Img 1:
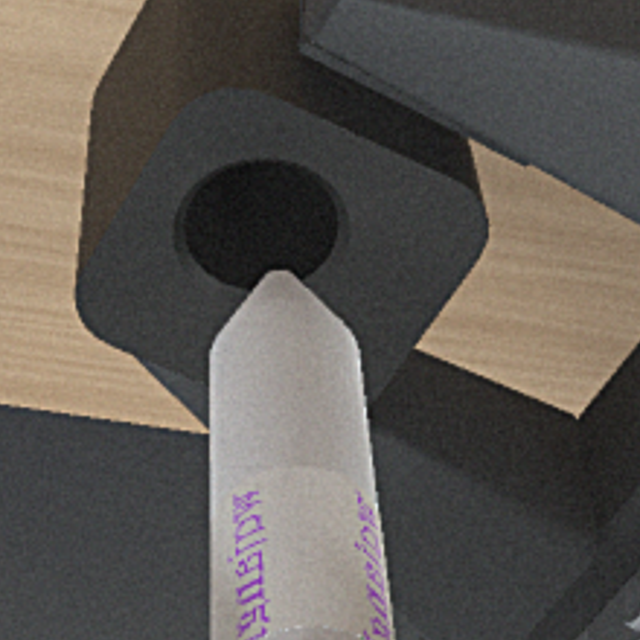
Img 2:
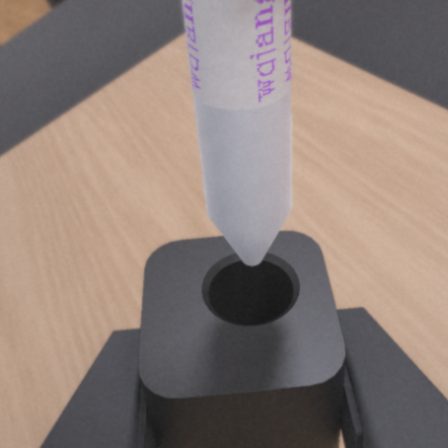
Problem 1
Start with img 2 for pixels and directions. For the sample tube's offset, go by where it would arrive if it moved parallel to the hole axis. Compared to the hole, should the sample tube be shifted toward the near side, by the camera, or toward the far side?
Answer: Toward the far side, 1.1 mm.

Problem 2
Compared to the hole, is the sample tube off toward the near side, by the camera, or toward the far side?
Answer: Toward the near side, 1.1 mm.

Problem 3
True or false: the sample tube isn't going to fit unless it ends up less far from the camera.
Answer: False
